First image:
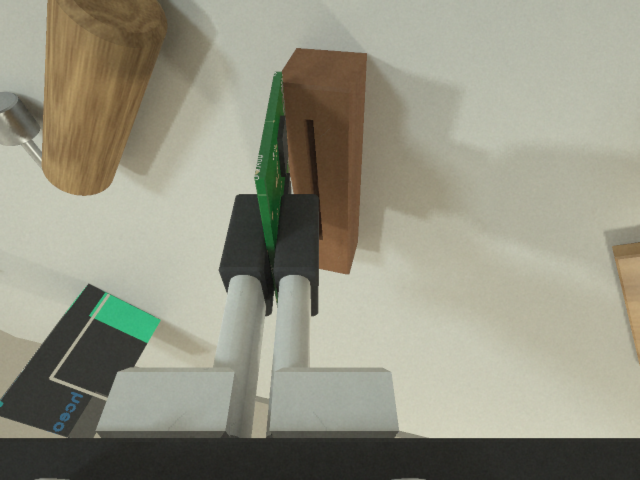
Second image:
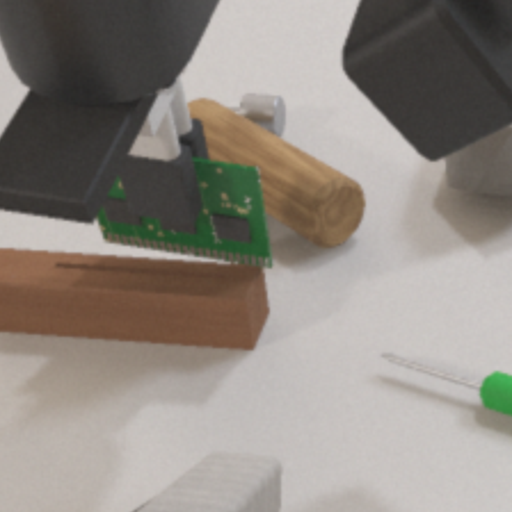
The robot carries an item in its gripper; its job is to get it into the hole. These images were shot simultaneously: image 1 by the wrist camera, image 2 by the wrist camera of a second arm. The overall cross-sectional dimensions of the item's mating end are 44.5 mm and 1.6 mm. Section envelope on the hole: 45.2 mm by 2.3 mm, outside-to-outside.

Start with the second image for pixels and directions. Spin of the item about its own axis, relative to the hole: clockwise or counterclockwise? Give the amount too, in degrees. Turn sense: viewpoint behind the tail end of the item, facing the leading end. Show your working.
Across its leading end, its midline runs from [107, 240] to [271, 266]
Matched to the hole, that would run from [105, 243] to [272, 263]
So it's rolled about 3° clockwise
Answer: Clockwise, 3°

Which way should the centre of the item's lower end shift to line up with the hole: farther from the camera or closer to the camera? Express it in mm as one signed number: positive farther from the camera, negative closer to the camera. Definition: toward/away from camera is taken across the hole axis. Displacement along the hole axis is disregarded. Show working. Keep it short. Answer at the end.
The second image: leading end at [188, 253], hole at [140, 270]
The first image: leading end at [286, 160], hole at [315, 190]
Let g be the gap along the axis, d the offset away from the second image's camera, and s the offset to the right in the second image
s ≈ 12.9 mm
In the second image it looks 2.1 mm out along the axis: 0.85 g + 0.52 d - 0.02 s = 2.1
In the first image it looks -9.5 mm across the axis (right is positive): -0.73 d - 0.69 s = -9.5
Solving: g = 2.3 mm, d = 0.8 mm
Answer: -0.8

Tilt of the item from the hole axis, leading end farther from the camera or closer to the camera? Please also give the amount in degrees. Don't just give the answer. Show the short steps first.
If it were straight, the item would be seen about 59° from end-on
It's seen about 43° from end-on
Its tail end leans 59 - 43 = 16° closer to the camera, so its leading end points farther from the camera
Answer: Farther, 16°

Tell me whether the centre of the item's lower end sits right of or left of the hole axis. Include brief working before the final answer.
Leading end at [188, 253], hole at [140, 270]
Gap along the axis ≈ 2.1 mm
Pushed straight in, it lands at [190, 260]
Its miss has a component of 51.2 px right
Scale that way ≈ 3.98 px/mm
Offset = 51.2 / 3.98 = 12.9 mm
Answer: Right

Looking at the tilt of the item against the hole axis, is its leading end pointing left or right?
Right

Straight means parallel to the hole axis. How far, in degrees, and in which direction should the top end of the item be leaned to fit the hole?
3° to the right
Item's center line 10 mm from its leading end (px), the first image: [283, 186]
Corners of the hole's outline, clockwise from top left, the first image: [303, 118], [313, 120], [323, 240], [316, 239]
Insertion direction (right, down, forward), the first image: [0.27, -0.78, 0.57]
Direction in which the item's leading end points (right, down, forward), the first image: [0.00, -0.76, 0.66]
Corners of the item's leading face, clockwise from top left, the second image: [108, 238], [272, 264], [270, 269], [106, 243]
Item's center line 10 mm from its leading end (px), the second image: [182, 227]
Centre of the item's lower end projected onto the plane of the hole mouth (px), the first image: [288, 155]

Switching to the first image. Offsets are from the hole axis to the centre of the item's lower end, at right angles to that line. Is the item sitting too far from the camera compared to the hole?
No

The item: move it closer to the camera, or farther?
Farther
